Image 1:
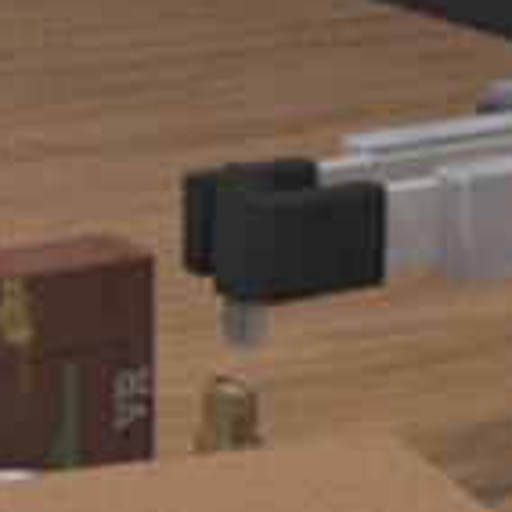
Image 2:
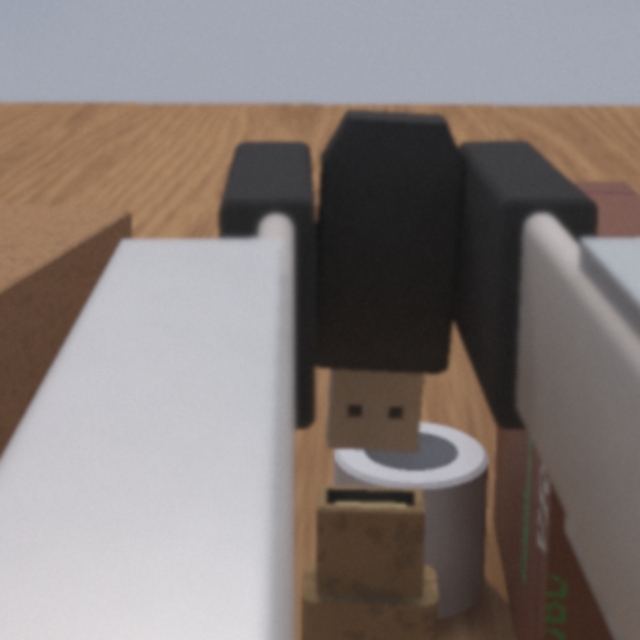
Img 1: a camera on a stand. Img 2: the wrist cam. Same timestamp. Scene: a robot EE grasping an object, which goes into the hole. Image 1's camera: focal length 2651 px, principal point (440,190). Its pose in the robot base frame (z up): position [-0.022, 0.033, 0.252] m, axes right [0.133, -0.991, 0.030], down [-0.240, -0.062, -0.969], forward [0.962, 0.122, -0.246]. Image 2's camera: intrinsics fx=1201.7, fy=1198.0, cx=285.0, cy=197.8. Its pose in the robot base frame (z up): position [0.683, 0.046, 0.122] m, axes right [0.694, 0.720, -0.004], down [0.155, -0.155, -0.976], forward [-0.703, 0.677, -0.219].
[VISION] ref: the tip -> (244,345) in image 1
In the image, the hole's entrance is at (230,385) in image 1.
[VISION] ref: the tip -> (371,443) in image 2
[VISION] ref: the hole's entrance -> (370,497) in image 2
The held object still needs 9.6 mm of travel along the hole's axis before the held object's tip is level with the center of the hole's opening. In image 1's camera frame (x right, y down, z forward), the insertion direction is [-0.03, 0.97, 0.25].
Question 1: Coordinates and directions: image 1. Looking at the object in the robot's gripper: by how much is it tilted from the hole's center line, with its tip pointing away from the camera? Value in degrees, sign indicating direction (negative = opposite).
-4
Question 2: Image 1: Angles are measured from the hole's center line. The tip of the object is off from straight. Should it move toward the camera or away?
away
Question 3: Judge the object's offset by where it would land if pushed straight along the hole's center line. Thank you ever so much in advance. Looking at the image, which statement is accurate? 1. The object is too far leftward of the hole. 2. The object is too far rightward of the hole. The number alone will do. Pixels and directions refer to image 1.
2
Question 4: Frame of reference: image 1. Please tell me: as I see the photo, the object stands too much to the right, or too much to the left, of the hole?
Too much to the right
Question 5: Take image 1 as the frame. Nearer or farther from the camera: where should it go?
nearer
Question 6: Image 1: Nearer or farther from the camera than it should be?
farther
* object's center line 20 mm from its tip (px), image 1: (245,265)
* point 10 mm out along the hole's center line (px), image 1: (230,346)
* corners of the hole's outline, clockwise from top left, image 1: (209,379), (225,376), (251,390), (234,393)
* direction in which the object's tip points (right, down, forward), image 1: [-0.03, 0.98, 0.18]
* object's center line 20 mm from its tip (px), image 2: (382,302)
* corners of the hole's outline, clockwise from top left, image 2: (326,488), (414,490), (416,506), (325,504)
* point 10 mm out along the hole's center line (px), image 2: (371,429)
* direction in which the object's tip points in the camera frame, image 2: [-0.05, 0.96, 0.26]
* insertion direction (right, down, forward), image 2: [0.00, 0.98, 0.22]
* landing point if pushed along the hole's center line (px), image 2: (370,510)
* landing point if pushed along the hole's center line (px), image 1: (243,382)
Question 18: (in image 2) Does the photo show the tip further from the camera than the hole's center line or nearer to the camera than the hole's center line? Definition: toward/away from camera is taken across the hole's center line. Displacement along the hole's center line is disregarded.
nearer
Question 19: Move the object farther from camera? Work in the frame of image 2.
Yes
